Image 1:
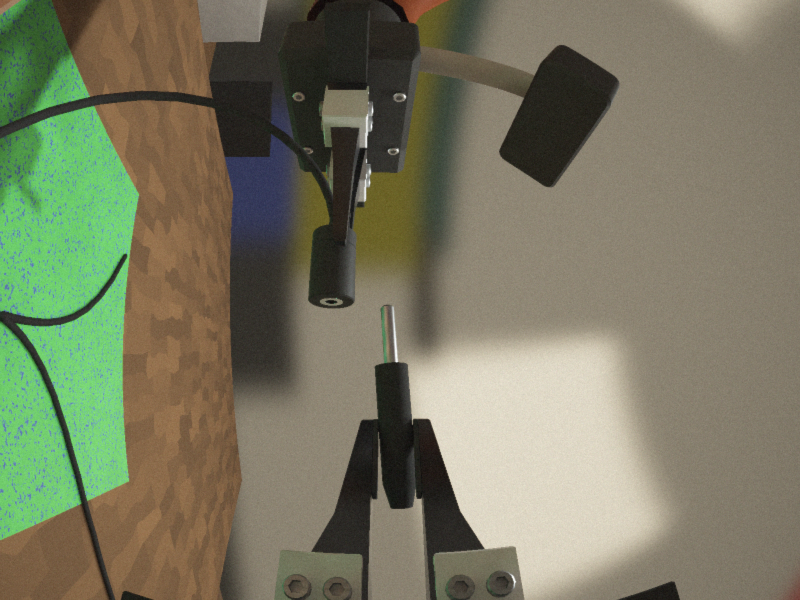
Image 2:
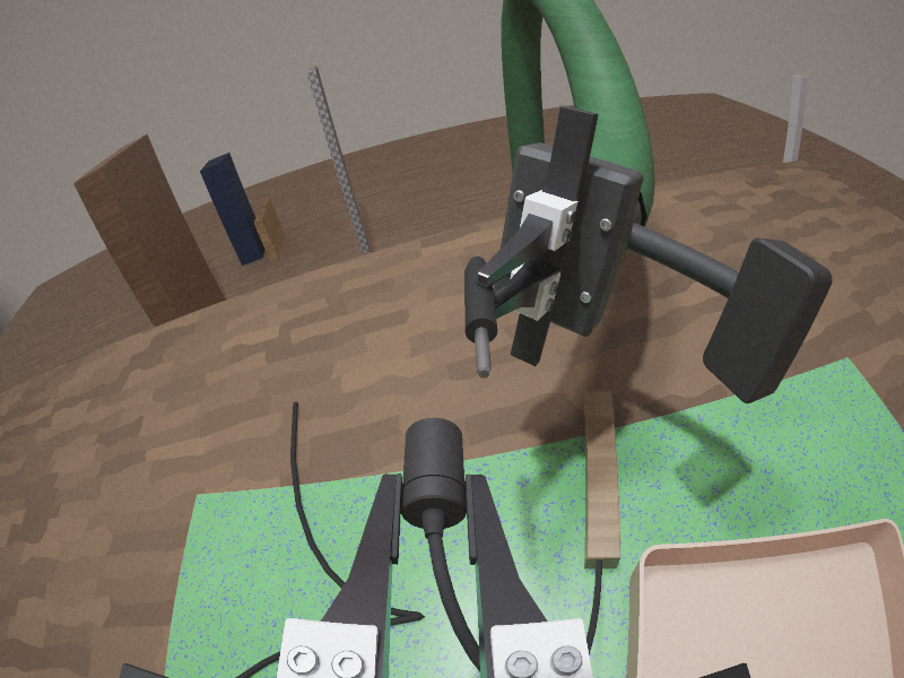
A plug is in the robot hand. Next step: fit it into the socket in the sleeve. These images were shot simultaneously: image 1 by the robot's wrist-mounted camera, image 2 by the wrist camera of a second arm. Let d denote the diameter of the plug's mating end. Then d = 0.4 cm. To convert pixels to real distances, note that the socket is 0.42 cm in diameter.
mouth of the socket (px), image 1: (331, 301)
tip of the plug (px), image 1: (387, 306)
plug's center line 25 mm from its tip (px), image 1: (392, 390)
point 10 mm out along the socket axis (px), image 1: (330, 331)
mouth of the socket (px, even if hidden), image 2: (433, 436)
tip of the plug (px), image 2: (483, 374)
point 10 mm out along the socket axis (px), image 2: (434, 410)
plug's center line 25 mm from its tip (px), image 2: (480, 317)
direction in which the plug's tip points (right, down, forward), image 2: [-0.01, 0.63, -0.78]
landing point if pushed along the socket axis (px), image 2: (485, 388)
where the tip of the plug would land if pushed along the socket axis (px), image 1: (387, 288)
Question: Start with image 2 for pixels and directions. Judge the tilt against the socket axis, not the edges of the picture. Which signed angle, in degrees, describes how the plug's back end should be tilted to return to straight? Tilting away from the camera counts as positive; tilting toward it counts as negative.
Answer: +3°
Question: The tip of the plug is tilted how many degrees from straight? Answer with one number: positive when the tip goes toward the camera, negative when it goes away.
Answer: -3°
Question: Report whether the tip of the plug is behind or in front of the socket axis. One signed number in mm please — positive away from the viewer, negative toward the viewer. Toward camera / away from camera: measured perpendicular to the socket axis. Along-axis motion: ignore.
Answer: -16.8
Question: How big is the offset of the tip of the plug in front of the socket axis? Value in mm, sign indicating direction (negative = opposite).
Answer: 16.8
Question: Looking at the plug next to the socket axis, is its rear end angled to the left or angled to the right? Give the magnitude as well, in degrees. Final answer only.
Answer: right, 2°
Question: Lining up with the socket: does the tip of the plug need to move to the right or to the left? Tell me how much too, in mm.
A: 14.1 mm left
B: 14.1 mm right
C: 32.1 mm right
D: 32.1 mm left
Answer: A
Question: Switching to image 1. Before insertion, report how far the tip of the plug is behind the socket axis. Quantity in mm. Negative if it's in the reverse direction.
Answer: -13.2
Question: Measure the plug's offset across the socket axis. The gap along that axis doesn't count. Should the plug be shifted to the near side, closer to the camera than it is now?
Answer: No
